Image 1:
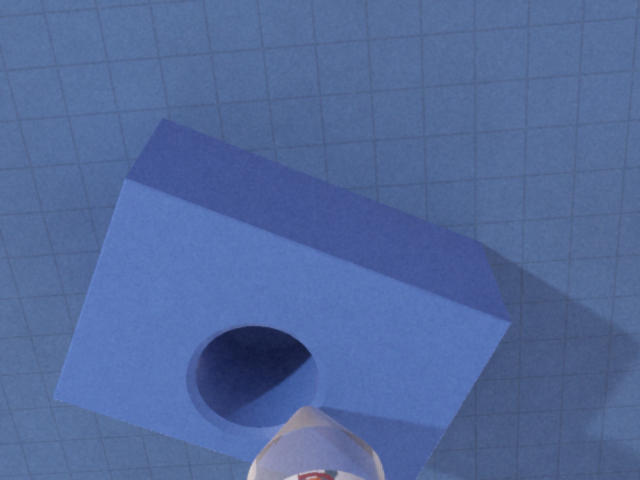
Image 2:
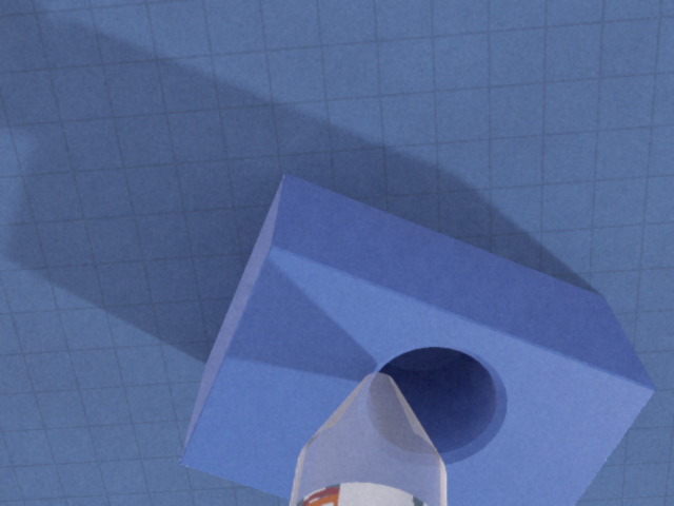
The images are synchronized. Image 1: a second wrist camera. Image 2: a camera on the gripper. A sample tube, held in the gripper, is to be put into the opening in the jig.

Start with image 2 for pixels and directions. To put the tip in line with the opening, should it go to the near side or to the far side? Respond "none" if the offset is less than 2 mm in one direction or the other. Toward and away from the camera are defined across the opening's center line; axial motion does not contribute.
far side

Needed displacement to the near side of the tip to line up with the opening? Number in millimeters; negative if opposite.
-7

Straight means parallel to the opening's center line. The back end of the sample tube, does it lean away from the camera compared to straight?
Yes

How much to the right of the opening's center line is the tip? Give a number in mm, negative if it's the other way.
-8

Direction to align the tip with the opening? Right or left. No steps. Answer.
right

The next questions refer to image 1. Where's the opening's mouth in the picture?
[256, 383]

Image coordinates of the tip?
[308, 419]

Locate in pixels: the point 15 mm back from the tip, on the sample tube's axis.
[314, 469]

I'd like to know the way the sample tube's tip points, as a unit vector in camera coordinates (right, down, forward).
[-0.07, -0.33, 0.94]

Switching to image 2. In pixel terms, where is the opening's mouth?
[432, 407]

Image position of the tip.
[378, 385]

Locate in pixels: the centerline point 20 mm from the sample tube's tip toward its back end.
[370, 479]

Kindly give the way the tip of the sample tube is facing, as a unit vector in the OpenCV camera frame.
[0.10, -0.54, 0.84]

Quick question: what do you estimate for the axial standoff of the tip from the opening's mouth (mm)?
2 mm

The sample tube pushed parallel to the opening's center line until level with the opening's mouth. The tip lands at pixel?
[378, 377]

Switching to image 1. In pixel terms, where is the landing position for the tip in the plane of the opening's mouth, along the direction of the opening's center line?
[308, 411]

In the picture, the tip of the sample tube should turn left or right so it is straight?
right
